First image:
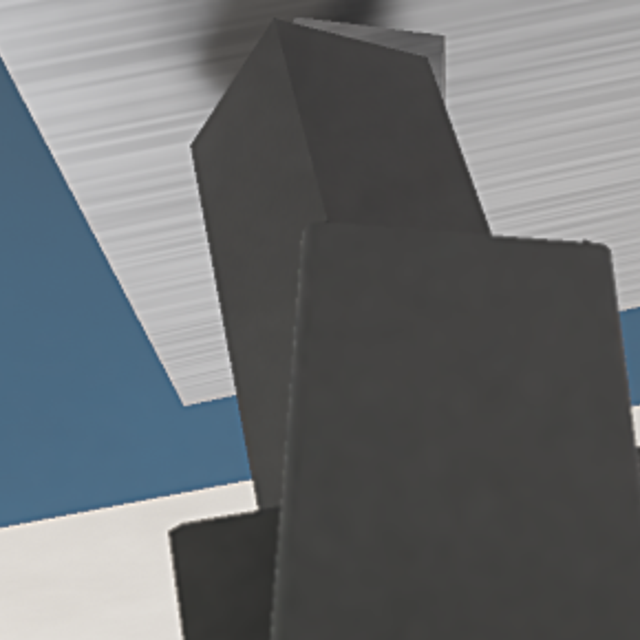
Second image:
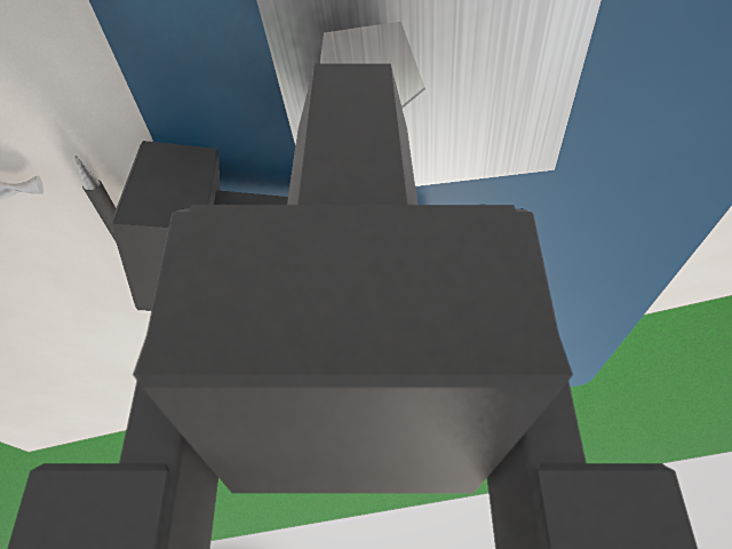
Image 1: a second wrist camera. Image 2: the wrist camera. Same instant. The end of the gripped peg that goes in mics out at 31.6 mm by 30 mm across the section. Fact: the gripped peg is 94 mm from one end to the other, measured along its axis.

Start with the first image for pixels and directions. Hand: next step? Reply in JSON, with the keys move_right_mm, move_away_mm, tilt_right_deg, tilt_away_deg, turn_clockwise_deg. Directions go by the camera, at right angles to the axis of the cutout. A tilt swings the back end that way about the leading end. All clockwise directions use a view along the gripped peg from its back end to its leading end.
{"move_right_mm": 4.5, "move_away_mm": 5.6, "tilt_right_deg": 0, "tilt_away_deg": 1, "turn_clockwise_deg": -7}
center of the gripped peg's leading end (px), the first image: (318,131)
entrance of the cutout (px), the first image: (350,120)
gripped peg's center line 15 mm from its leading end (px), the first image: (342,215)
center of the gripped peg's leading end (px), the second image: (352,110)
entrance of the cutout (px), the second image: (367,79)
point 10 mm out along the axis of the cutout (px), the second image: (369,97)
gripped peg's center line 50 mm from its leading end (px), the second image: (352,239)
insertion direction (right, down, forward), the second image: [-0.02, -0.77, 0.63]
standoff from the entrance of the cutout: 6.6 mm
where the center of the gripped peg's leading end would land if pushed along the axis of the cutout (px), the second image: (352,98)
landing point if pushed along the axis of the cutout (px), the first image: (309,95)

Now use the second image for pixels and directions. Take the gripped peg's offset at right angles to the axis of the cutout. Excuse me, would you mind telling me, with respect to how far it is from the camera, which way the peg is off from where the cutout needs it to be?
Too far from the camera

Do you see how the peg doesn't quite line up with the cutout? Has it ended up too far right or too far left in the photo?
It's ended up too far left.

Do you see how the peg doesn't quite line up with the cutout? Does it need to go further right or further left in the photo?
It needs to go further right.
